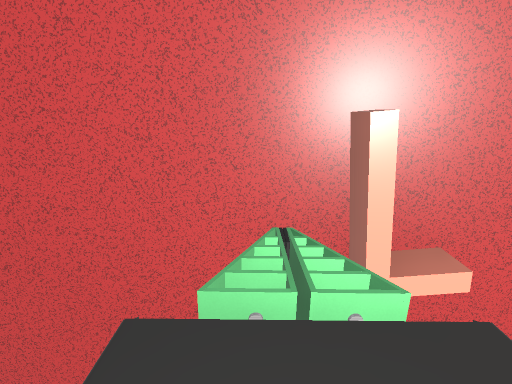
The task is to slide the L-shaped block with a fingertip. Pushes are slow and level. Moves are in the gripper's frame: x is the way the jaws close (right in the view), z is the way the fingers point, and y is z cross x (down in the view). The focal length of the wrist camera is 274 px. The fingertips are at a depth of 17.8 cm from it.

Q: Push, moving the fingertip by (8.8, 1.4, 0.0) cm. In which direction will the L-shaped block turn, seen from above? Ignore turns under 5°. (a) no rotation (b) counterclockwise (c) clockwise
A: b
